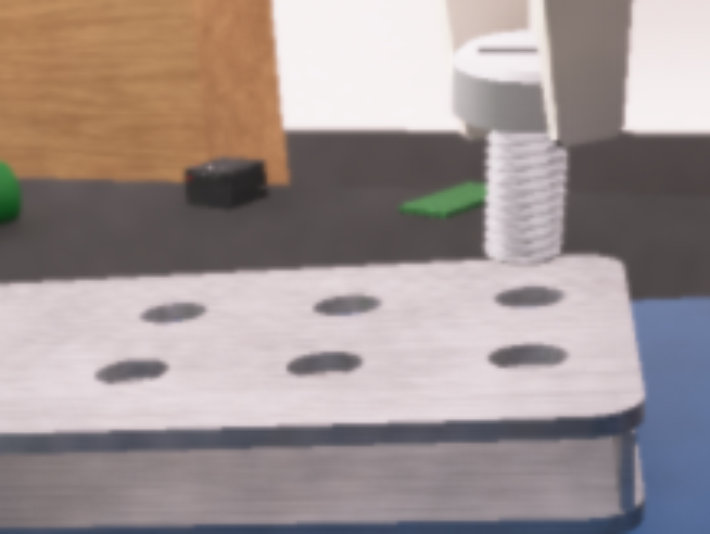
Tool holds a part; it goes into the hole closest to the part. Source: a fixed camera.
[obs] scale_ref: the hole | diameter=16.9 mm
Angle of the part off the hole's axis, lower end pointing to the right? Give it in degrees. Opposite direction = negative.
-4
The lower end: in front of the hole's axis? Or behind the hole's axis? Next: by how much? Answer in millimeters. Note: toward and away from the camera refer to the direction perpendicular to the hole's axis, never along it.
1.2 mm behind
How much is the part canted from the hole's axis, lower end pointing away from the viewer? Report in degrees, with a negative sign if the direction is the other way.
8
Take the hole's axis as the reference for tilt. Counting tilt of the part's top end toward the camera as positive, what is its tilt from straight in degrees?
8°
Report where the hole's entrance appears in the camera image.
[527, 356]
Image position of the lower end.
[522, 252]
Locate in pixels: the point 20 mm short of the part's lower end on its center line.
[527, 158]
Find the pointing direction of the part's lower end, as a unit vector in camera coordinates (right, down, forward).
[0.06, 0.85, 0.52]
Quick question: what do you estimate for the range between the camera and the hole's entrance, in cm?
33.9 cm
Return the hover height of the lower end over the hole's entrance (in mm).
22.3
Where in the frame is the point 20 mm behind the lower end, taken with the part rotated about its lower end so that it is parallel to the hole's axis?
[520, 155]
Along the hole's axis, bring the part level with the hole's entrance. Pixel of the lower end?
[525, 355]
